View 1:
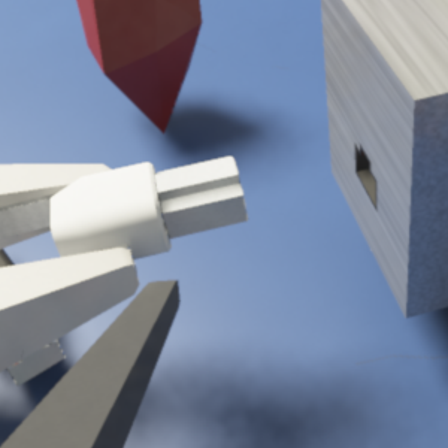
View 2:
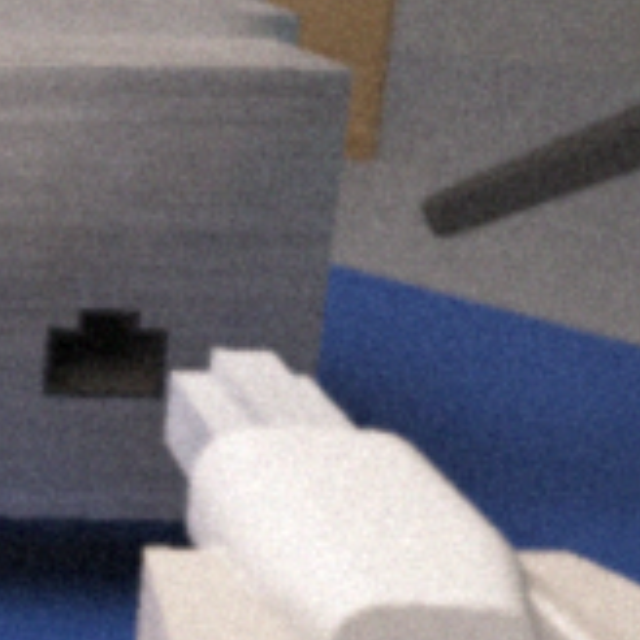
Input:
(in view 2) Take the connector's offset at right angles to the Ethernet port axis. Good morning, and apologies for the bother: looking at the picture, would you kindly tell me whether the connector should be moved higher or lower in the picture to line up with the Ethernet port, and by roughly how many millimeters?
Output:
Lower, by 7.7 mm
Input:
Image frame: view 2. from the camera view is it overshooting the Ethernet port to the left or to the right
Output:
to the right
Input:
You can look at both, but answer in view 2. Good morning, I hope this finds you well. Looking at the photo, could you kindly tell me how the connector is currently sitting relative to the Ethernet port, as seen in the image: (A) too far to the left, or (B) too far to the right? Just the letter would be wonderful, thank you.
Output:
B
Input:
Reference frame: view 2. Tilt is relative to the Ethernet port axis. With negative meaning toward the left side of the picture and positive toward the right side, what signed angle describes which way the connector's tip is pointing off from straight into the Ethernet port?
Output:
+2°
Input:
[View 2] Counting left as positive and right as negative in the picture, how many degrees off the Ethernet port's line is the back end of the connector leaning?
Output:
2°
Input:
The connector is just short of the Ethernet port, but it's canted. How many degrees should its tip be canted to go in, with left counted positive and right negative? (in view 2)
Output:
+2°
